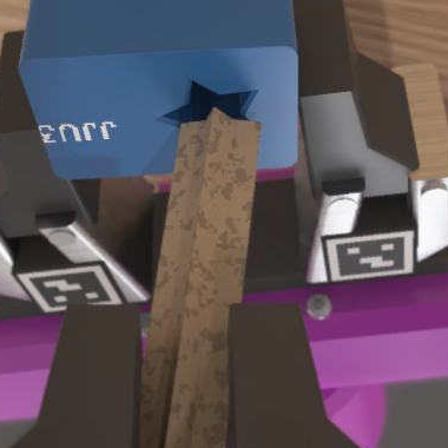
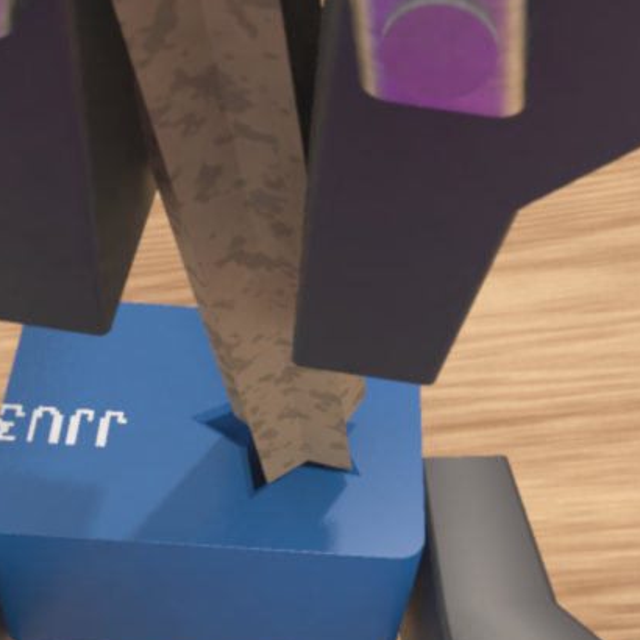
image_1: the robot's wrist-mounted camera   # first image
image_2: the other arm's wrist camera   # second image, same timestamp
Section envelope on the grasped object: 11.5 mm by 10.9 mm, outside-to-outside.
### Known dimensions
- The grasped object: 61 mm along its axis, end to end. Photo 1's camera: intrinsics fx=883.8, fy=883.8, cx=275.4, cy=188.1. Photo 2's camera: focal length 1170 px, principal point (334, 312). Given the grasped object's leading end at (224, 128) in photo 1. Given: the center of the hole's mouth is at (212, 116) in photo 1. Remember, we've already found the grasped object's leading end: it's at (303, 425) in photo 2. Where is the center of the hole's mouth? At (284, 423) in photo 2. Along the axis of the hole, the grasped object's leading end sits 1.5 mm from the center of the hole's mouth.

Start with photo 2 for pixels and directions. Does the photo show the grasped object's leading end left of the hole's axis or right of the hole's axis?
Right
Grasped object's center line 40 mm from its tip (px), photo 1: (185, 414)

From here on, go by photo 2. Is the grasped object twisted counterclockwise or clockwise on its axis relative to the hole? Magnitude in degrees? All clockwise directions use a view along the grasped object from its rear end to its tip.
Clockwise, 9°
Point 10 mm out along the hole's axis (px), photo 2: (290, 352)

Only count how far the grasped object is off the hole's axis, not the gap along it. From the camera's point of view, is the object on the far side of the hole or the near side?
The near side

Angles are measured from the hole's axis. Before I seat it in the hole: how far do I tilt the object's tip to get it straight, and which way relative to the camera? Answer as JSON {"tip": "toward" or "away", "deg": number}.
{"tip": "toward", "deg": 11}
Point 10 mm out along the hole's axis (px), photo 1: (213, 172)

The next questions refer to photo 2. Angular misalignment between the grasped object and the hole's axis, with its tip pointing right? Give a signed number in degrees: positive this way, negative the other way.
+8

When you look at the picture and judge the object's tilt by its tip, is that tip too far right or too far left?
The tip is too far right.
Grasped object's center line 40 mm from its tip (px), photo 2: (235, 125)
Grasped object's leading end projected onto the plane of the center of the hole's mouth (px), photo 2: (302, 435)
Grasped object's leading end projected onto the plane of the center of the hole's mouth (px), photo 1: (224, 121)

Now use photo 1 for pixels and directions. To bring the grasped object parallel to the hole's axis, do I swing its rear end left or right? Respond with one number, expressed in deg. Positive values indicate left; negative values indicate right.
-8

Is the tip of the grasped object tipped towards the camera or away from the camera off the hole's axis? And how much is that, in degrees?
Towards, 11°

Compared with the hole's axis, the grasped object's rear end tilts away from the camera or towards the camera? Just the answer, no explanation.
Away
